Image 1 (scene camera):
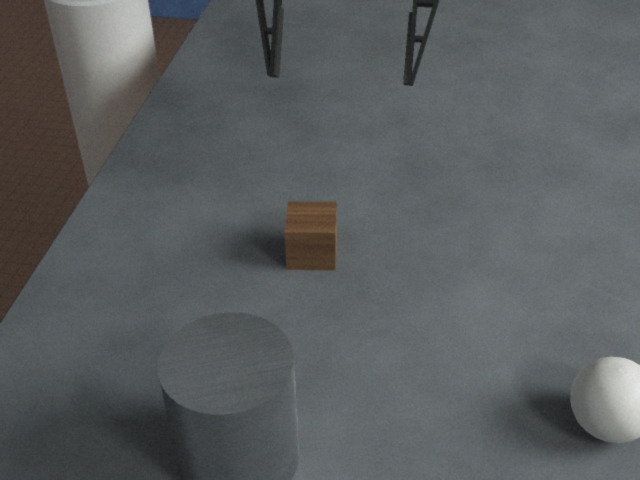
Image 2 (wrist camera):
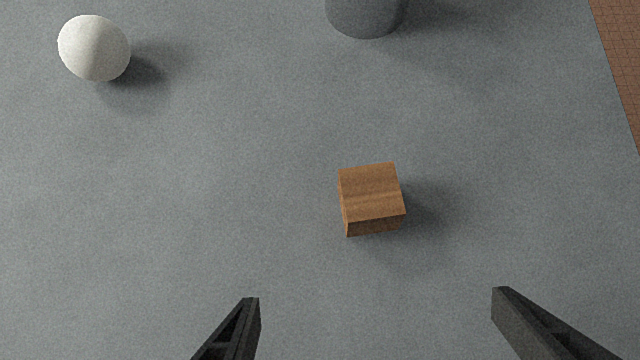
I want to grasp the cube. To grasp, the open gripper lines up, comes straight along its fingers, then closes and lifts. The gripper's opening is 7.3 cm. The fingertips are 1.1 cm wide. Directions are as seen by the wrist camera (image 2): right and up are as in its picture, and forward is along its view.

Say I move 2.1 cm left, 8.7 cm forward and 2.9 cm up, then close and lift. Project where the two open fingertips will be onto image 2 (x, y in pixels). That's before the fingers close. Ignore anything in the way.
(243, 204) and (382, 197)

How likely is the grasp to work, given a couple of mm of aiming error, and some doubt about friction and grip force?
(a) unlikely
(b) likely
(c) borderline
a

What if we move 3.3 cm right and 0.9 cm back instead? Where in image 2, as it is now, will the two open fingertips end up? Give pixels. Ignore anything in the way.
(368, 322) and (616, 311)

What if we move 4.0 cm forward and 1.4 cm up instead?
(274, 249) and (451, 241)
